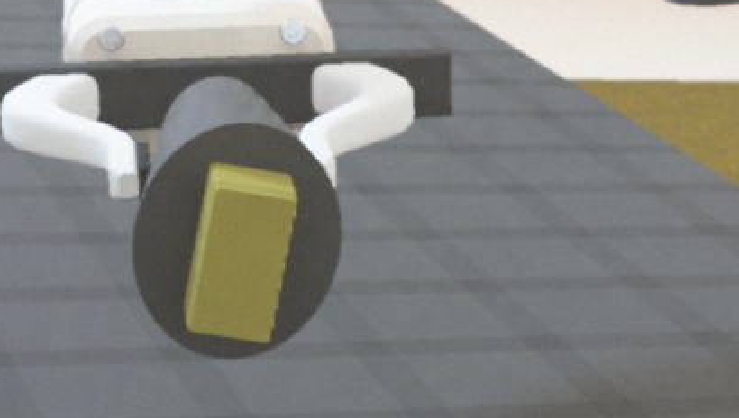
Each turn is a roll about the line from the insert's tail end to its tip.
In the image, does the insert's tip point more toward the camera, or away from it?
toward
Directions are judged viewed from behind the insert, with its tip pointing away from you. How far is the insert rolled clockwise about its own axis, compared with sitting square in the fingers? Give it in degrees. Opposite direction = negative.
-12
